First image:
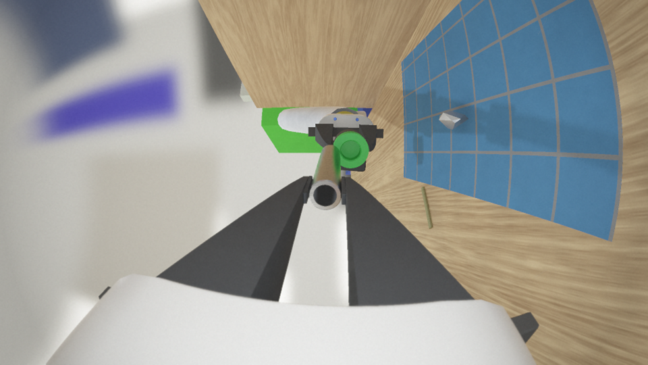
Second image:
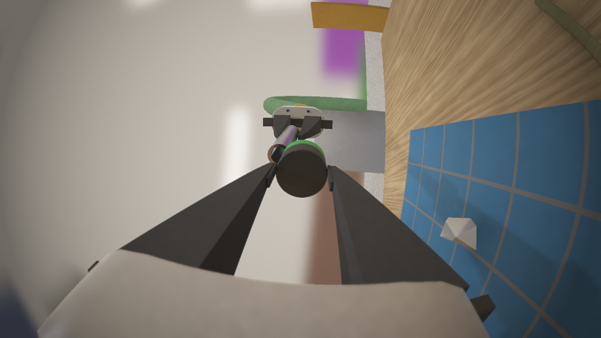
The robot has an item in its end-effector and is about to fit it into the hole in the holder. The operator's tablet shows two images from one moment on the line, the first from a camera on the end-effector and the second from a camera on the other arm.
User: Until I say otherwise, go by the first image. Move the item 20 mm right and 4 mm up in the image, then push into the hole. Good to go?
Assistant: Yes. It's already straight, so go ahead.
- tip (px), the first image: [330, 154]
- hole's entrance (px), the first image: [350, 150]
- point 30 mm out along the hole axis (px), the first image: [352, 158]
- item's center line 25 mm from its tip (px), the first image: [329, 161]
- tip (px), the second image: [279, 155]
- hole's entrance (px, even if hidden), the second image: [303, 161]
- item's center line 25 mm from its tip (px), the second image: [283, 147]
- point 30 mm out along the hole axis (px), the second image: [304, 151]
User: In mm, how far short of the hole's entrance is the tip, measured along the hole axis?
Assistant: Hard to tell from this far: about 0 to 19 mm. A closer look would settle it.
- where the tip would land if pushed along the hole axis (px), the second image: [278, 155]
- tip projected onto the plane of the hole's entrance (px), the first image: [330, 154]
